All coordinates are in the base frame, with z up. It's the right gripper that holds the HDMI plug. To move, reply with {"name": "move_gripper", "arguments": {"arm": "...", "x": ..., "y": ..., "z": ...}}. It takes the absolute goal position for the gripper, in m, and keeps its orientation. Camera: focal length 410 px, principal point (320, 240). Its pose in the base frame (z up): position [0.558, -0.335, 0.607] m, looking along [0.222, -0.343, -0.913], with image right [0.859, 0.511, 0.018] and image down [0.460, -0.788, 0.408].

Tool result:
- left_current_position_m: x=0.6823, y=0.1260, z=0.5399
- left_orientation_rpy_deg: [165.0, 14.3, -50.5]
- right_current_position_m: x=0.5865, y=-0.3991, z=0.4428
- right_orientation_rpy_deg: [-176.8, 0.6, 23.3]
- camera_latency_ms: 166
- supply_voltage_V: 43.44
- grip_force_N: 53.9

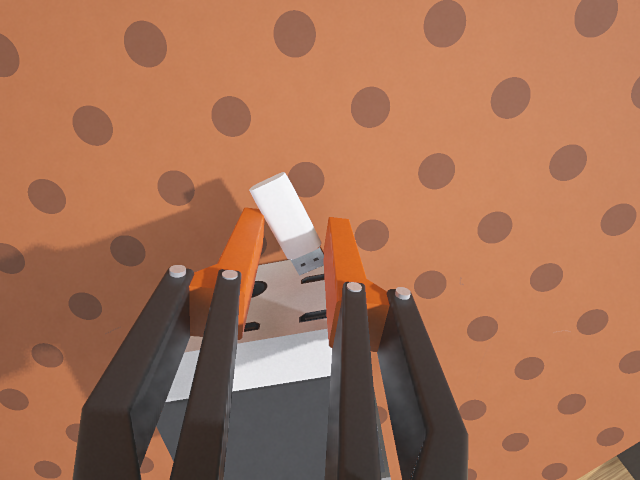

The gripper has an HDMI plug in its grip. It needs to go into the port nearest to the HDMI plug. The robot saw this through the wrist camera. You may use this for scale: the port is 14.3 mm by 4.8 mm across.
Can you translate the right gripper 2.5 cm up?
{"name": "move_gripper", "arguments": {"arm": "right", "x": 0.5865, "y": -0.3991, "z": 0.4678}}
